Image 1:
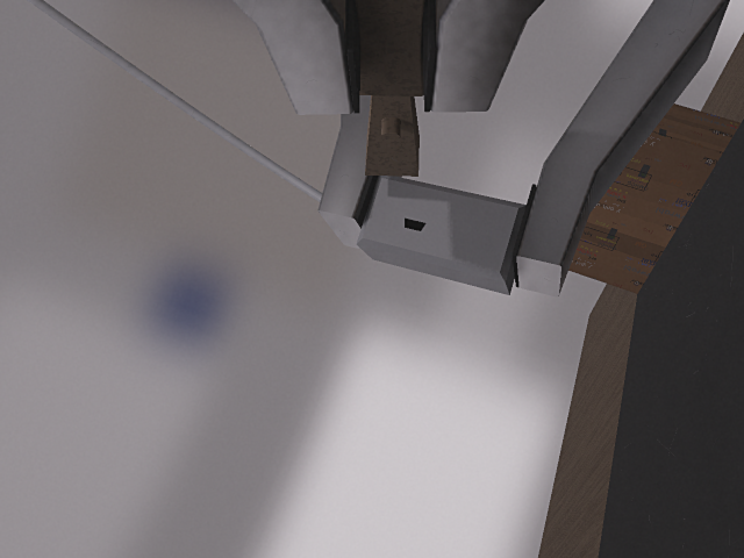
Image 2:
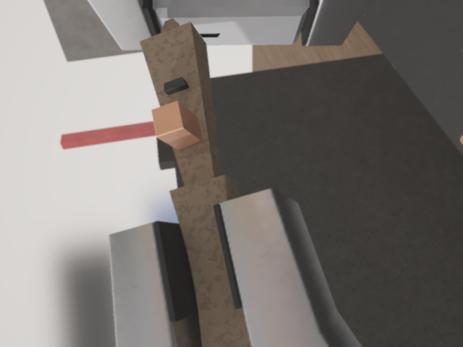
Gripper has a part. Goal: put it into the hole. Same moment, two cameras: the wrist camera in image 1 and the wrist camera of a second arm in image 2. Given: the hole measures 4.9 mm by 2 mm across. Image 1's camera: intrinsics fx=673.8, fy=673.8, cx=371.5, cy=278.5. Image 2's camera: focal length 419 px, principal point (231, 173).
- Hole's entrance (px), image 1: (414, 225)
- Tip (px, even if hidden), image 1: (392, 166)
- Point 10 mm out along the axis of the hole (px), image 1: (404, 211)
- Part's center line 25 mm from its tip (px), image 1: (392, 109)
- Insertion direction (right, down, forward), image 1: [0.26, 0.21, 0.94]
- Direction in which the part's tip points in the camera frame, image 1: [0.03, 0.27, 0.96]
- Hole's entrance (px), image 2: (210, 35)
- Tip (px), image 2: (169, 20)
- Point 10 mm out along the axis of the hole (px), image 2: (210, 75)
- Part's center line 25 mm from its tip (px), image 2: (191, 126)
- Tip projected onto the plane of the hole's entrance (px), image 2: (169, 12)
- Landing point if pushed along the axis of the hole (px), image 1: (394, 169)

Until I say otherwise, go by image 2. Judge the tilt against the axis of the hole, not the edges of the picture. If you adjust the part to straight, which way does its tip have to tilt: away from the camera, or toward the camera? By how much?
Toward the camera, 8 degrees

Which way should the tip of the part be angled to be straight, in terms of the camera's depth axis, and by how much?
Toward the camera, 8°

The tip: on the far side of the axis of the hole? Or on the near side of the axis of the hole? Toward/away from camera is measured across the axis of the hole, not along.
Near side

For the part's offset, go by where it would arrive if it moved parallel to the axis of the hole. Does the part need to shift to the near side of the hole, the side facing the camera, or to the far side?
far

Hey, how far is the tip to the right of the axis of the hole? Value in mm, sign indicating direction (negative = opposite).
-9.2

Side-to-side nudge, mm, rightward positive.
9.2 mm

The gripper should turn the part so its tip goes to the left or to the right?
So the tip goes to the right.

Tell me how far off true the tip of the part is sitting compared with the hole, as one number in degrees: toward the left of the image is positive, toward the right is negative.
11°

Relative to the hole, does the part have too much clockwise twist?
No.

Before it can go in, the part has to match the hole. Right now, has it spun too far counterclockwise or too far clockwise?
counterclockwise

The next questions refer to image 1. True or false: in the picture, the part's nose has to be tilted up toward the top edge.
True
